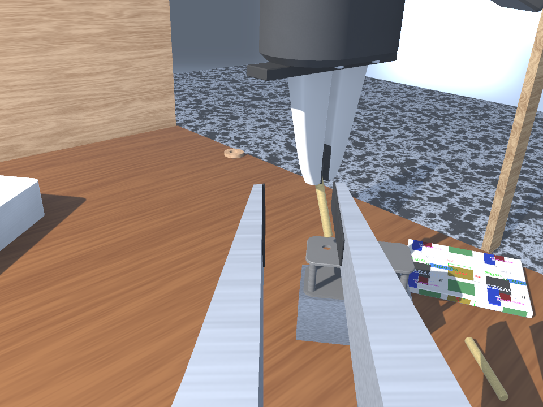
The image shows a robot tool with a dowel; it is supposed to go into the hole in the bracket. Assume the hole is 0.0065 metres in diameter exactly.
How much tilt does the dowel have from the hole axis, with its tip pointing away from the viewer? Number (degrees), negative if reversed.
-10.8
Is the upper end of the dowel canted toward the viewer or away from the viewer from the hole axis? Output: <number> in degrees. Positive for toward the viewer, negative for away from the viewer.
-10.8
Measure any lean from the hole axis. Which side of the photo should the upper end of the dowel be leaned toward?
The right.
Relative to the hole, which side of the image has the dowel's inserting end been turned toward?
Right
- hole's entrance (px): [326, 247]
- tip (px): [328, 236]
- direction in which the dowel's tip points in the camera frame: [0.19, 0.96, 0.22]
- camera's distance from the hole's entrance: 33.6 cm
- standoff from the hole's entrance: 7.6 mm
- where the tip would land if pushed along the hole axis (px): [327, 245]
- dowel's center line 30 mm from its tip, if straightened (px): [332, 197]
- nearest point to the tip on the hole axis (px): [327, 237]
